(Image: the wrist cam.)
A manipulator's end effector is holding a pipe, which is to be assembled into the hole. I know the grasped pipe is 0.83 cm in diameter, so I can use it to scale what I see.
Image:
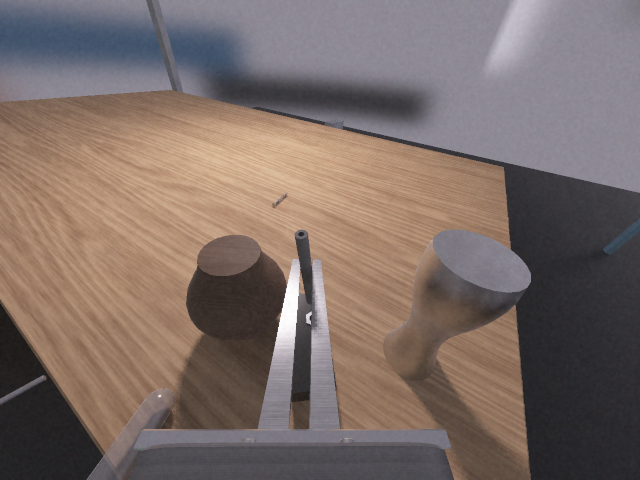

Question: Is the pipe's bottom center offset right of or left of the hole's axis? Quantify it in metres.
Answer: left, 0.004 m
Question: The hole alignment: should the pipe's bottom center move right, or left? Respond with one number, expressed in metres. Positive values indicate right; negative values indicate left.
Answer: 0.004
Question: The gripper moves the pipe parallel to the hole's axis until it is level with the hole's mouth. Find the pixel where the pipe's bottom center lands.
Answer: [309, 318]
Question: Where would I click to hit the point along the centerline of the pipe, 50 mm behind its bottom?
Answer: [306, 267]
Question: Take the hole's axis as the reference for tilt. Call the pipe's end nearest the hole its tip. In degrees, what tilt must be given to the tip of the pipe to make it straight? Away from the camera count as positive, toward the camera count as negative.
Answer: -8°
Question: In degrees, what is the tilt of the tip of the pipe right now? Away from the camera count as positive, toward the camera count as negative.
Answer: +8°
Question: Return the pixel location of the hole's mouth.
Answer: [313, 318]
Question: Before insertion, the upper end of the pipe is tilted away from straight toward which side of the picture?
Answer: Left
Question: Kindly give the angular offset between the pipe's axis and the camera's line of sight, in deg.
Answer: 28°
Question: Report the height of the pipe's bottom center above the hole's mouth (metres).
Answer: 0.031 m
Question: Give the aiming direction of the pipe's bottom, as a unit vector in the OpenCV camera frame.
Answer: [0.04, 0.67, 0.74]
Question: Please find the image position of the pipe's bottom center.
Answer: [310, 300]
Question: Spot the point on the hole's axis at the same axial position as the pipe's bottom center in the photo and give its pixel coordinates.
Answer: [315, 299]
